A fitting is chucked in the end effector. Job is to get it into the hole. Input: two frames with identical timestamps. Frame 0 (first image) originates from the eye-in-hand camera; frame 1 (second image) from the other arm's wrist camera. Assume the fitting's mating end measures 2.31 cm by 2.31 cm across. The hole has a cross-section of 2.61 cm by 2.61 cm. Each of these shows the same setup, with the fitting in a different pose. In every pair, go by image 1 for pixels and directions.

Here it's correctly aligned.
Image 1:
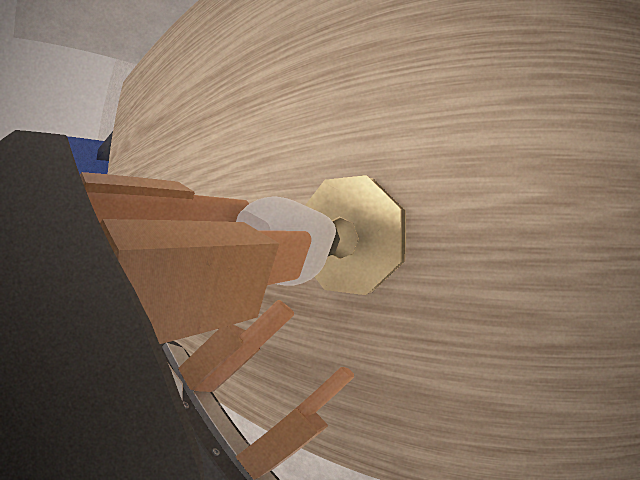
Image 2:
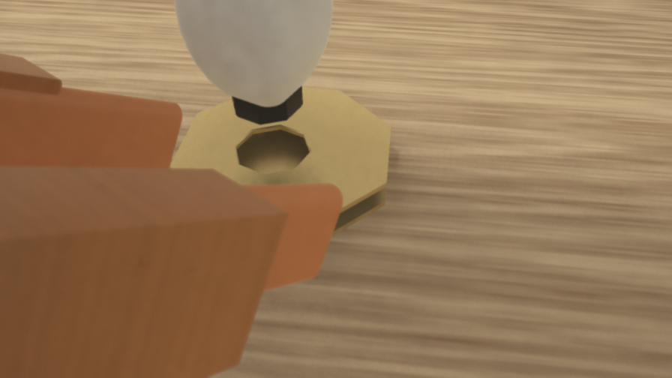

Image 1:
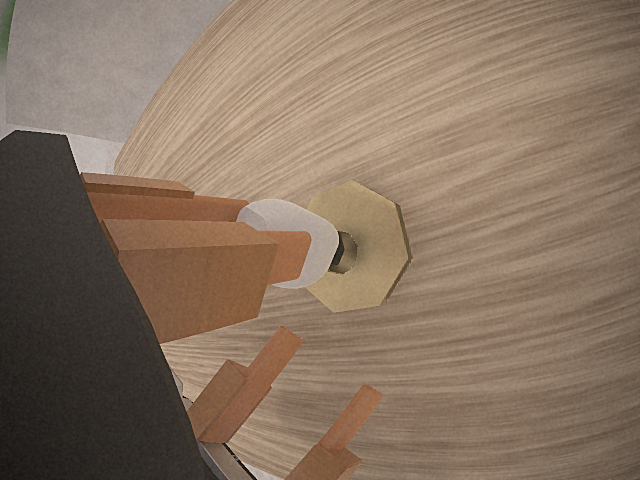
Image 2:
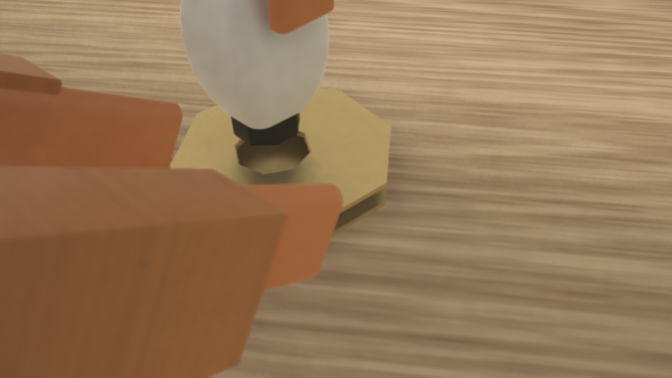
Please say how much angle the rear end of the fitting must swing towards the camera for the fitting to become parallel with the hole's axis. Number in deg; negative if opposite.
+3
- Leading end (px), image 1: [328, 249]
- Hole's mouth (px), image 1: [338, 252]
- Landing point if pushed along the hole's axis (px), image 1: [335, 249]

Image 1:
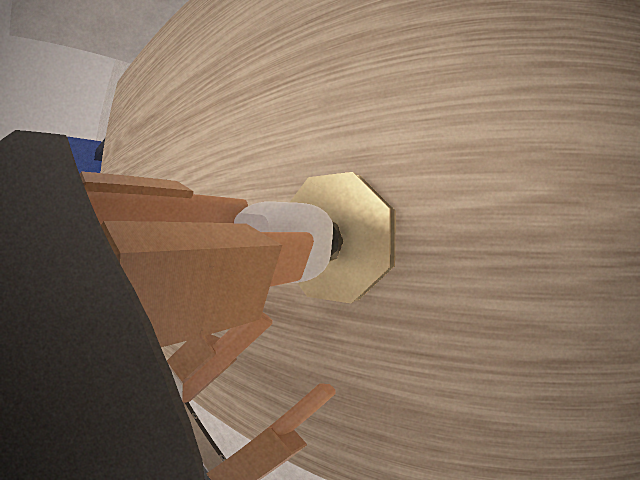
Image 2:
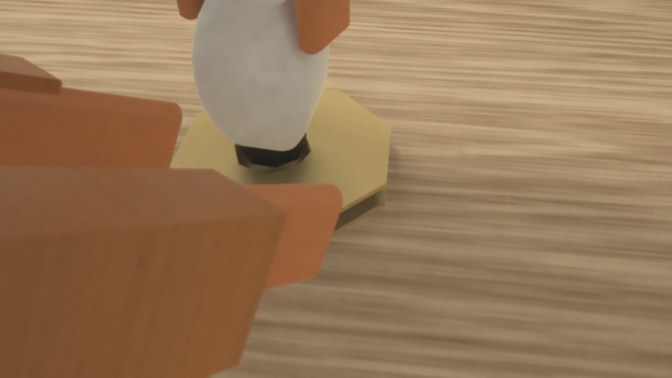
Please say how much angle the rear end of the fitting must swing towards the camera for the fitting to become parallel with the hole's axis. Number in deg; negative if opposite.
0
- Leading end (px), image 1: [323, 239]
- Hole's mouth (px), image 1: [323, 240]
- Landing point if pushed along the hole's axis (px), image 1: [323, 239]
